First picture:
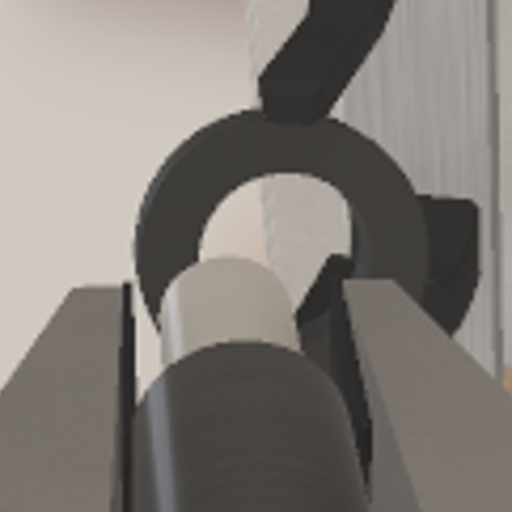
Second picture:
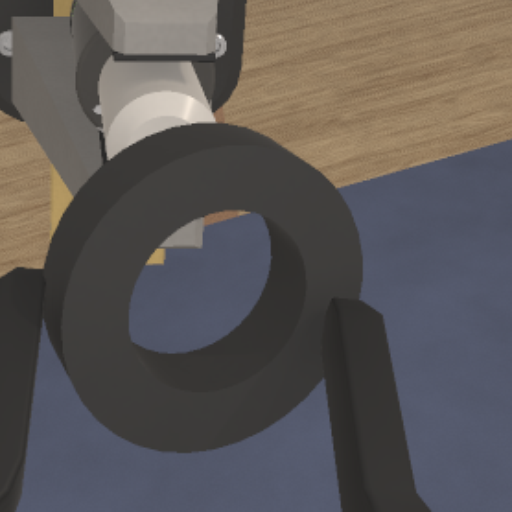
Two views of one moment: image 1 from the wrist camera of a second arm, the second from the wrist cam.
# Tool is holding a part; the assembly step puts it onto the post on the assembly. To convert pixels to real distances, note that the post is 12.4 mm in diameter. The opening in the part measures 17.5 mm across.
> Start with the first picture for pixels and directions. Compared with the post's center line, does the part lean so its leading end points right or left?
right
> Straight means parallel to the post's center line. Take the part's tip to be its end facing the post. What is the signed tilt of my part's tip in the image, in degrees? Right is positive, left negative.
6°
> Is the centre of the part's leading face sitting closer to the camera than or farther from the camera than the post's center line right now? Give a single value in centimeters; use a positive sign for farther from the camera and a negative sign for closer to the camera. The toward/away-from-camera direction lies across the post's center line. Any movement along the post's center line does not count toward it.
0.22
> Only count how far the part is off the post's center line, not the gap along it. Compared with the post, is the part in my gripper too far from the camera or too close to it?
It's too far from the camera.
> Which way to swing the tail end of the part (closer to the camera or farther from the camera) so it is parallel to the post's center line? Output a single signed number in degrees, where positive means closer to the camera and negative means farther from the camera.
15
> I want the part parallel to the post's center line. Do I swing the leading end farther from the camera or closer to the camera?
farther
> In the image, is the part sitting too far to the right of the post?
Yes
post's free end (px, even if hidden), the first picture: (224, 306)
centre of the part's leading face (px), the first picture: (285, 259)
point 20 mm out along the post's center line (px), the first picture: (213, 216)
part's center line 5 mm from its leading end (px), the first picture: (278, 250)
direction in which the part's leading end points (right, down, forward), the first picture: [0.09, 0.15, -0.98]
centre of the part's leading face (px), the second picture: (189, 269)
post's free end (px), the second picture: (165, 153)
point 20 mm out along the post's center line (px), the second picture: (191, 246)
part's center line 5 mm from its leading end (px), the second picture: (211, 293)
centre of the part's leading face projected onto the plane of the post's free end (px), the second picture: (175, 211)
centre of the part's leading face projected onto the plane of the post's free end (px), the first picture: (296, 315)
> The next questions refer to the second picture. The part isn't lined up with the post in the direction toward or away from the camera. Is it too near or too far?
Too far
